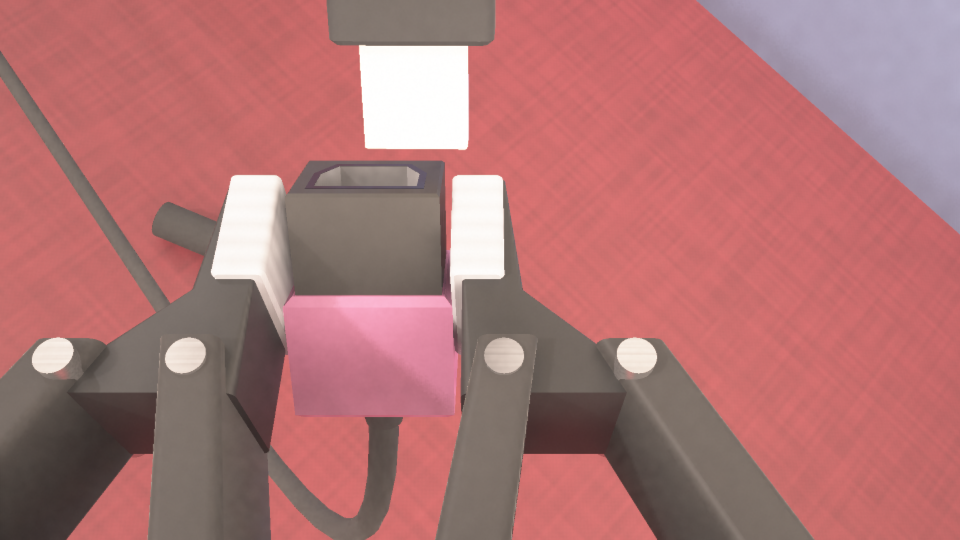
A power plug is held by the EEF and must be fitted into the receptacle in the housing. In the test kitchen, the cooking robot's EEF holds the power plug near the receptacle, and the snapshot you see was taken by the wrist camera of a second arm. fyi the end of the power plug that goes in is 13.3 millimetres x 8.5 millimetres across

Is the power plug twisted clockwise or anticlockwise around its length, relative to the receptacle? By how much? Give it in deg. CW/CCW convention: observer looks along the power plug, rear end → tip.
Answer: clockwise, 1°
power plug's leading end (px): (419, 140)
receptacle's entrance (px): (369, 176)
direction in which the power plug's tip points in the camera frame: [0.00, 0.91, 0.42]
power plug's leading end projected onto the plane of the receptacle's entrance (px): (420, 175)
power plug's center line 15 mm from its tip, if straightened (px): (415, 25)
